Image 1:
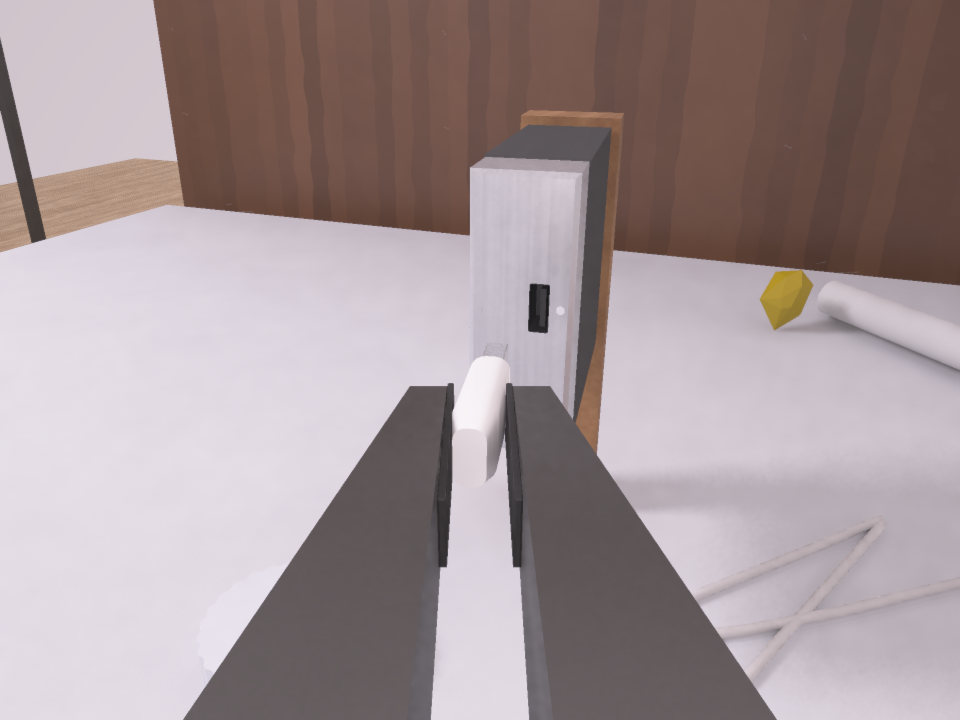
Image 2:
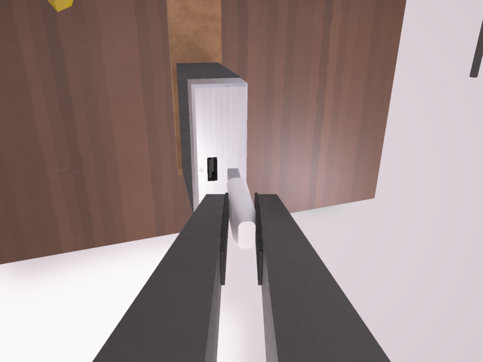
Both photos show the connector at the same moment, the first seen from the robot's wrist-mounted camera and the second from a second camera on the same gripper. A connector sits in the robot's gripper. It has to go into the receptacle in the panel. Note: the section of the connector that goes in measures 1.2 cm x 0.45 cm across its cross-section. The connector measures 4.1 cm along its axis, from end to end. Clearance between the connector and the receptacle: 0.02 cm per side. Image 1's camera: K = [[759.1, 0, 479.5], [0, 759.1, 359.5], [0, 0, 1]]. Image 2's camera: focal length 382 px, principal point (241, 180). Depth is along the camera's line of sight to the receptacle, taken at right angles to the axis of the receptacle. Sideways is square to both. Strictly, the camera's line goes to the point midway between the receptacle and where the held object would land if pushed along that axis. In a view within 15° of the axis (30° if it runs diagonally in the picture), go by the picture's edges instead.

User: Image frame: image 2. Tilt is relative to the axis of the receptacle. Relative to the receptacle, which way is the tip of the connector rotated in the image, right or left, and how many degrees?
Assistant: Right, 6 degrees

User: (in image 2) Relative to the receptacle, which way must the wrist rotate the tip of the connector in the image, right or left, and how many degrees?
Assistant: Left, 6 degrees

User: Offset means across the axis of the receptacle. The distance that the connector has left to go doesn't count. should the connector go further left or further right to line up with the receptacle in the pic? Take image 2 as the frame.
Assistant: further left

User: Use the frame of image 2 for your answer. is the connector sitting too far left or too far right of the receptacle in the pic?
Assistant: too far right

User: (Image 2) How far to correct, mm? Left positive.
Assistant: 6.0 mm

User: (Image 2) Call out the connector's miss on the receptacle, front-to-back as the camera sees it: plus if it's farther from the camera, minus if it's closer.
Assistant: -2.5 mm
